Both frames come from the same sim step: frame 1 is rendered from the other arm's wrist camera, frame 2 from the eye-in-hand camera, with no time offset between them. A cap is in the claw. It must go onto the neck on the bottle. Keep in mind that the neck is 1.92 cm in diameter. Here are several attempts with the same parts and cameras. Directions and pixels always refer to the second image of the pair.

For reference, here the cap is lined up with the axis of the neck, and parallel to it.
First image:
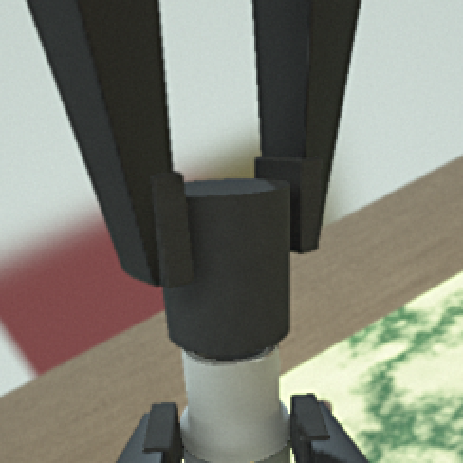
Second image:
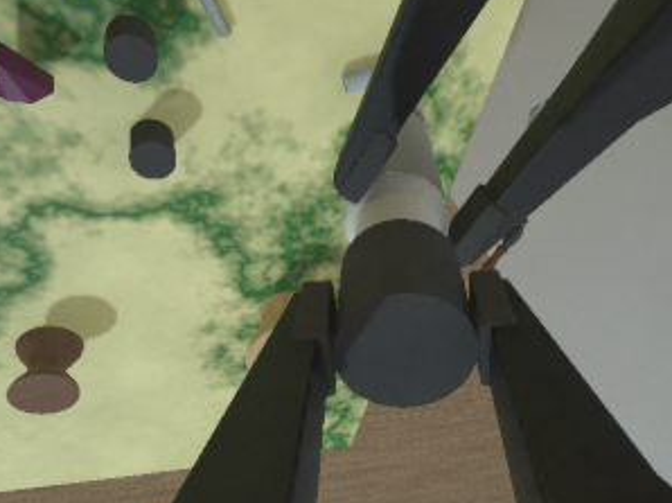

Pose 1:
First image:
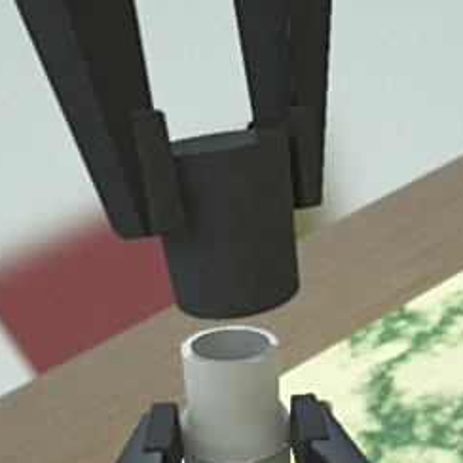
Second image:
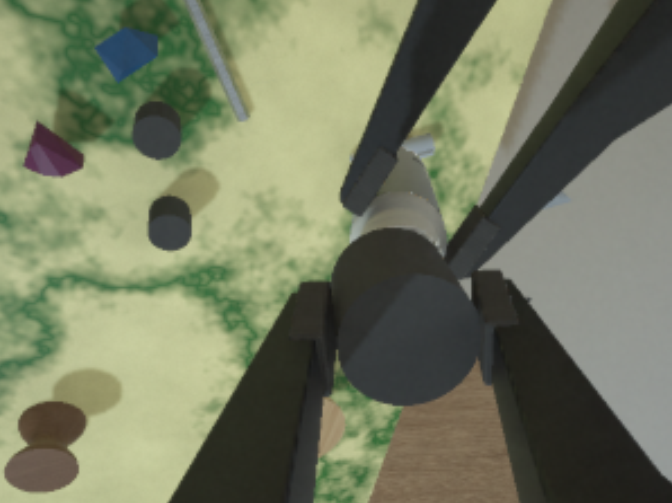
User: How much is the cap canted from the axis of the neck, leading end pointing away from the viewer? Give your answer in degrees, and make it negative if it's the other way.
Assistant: 0
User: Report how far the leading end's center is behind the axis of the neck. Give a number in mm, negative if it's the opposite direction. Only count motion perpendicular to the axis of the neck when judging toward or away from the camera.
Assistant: -0.3
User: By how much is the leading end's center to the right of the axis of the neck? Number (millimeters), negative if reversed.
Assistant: -2.3
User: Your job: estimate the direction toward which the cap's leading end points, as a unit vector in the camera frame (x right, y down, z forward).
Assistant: [-0.17, -0.37, 0.91]

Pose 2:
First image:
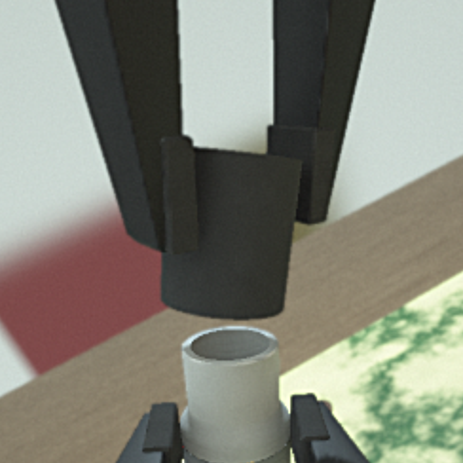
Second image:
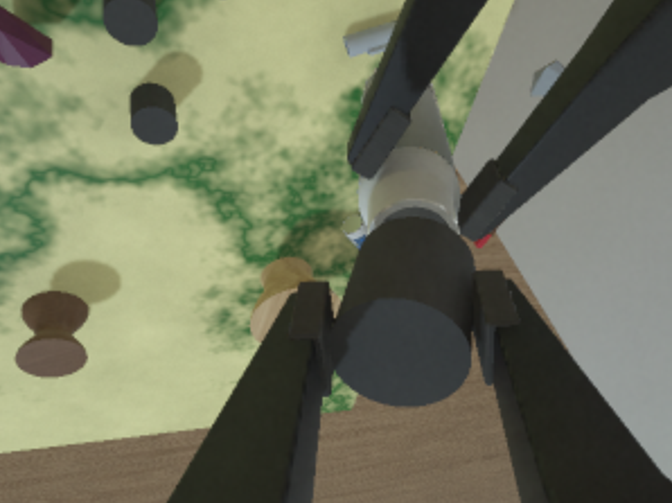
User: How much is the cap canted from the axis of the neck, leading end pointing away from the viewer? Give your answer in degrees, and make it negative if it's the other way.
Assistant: +1
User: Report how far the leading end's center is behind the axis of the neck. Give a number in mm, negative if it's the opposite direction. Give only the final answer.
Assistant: +1.7
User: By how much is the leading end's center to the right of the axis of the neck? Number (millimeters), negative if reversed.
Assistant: -0.2
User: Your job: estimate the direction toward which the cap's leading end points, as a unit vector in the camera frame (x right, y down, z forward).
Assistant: [0.10, -0.57, 0.81]

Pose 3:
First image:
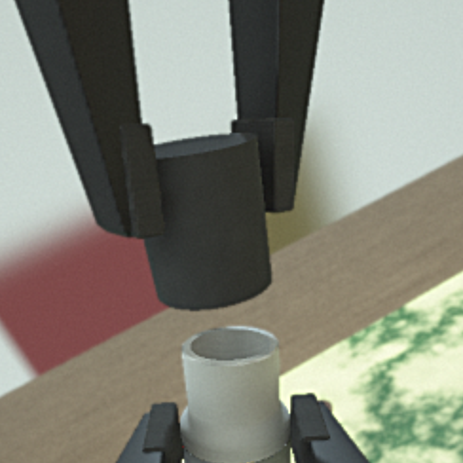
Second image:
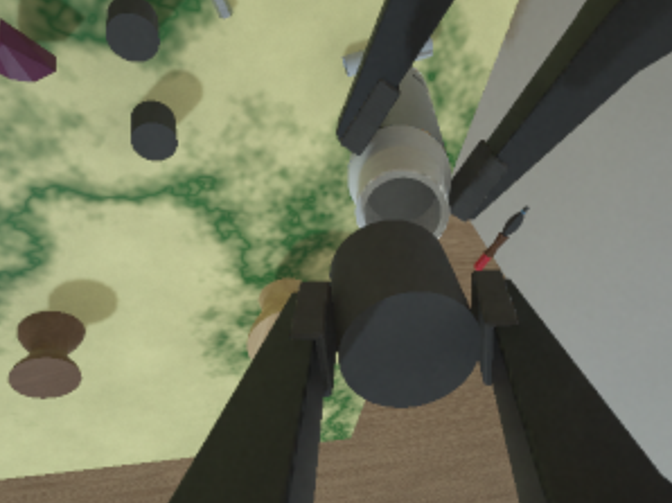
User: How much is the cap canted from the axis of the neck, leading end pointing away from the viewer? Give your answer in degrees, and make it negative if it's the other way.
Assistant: 0
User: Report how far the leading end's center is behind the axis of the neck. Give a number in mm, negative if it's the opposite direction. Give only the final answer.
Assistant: +8.4
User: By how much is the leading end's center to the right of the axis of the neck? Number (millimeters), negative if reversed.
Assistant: -3.4
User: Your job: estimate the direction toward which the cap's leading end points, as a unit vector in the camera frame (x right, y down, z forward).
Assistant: [-0.18, -0.52, 0.84]

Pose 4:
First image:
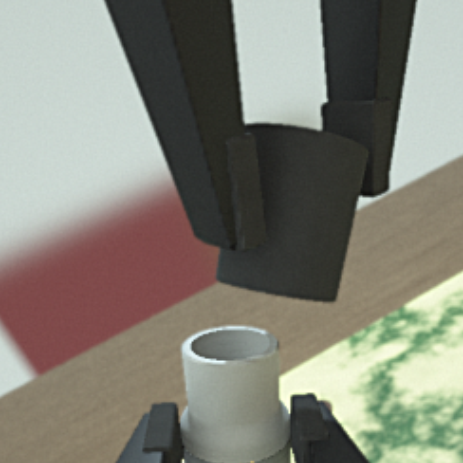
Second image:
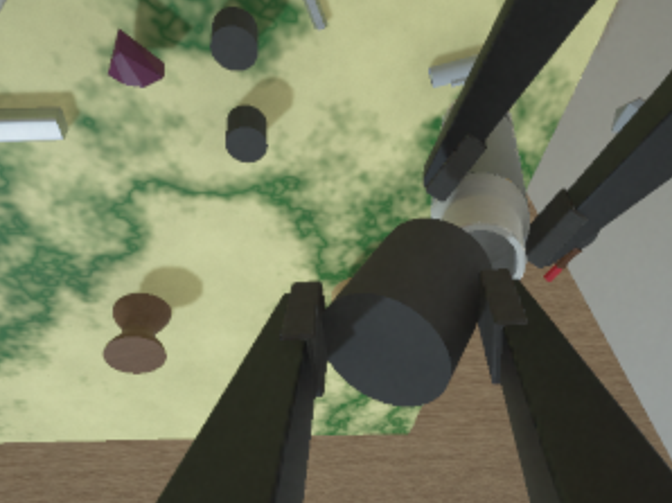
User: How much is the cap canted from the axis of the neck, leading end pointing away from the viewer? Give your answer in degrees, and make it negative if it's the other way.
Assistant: -2
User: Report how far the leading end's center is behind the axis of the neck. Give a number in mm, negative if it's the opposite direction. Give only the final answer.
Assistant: -3.6
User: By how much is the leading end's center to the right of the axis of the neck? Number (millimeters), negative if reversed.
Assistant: -8.9
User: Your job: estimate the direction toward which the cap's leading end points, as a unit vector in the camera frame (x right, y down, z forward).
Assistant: [0.36, -0.54, 0.76]
